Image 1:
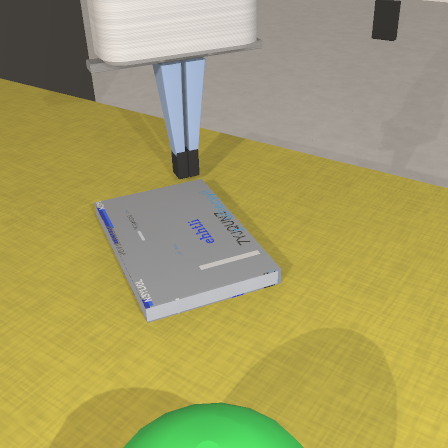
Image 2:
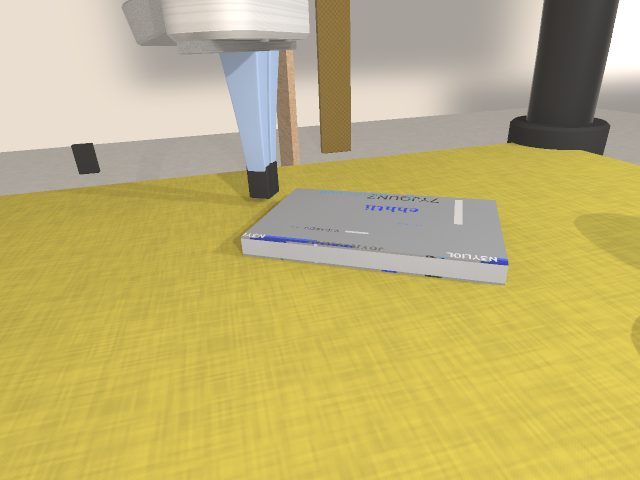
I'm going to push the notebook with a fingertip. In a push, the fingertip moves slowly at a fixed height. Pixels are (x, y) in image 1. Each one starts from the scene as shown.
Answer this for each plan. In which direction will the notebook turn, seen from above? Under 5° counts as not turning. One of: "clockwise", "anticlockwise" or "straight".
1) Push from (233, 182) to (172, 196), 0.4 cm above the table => anticlockwise
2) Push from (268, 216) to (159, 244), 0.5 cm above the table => straight
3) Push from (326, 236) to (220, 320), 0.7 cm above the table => clockwise
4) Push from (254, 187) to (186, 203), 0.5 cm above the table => anticlockwise
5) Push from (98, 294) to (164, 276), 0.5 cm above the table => anticlockwise
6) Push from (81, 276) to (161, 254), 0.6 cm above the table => anticlockwise
